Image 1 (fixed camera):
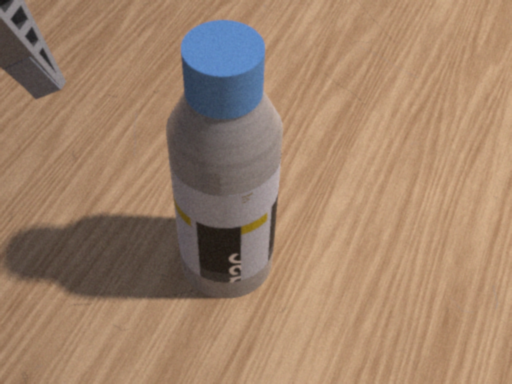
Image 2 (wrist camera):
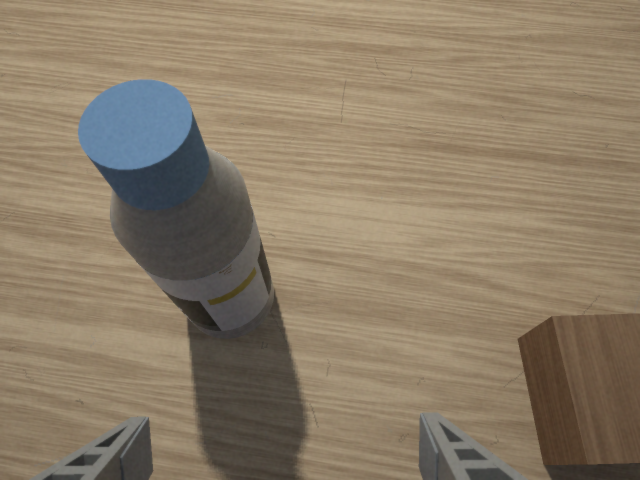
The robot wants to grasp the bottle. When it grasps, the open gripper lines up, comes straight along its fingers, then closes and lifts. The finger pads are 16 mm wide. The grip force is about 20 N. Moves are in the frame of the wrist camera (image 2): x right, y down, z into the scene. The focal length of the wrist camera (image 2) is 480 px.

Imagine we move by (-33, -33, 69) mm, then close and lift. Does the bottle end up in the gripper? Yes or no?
Yes
